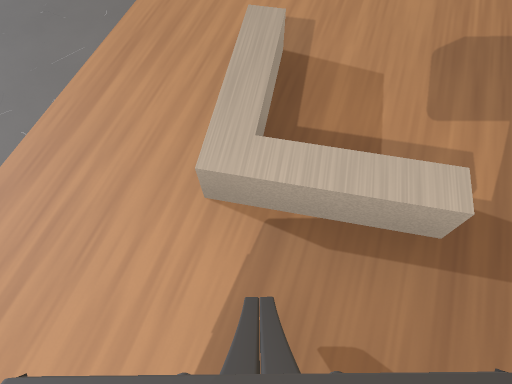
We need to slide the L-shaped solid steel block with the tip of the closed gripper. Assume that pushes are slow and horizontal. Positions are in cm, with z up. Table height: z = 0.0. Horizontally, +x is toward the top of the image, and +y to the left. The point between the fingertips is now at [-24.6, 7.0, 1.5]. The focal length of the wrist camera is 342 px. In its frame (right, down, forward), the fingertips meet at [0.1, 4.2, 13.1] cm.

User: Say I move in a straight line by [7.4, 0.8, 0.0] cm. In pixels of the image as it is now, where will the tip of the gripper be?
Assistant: [241, 143]

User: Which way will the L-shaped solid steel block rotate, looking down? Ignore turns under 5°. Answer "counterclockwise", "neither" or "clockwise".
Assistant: clockwise

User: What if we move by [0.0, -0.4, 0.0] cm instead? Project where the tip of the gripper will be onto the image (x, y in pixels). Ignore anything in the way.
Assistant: [269, 301]
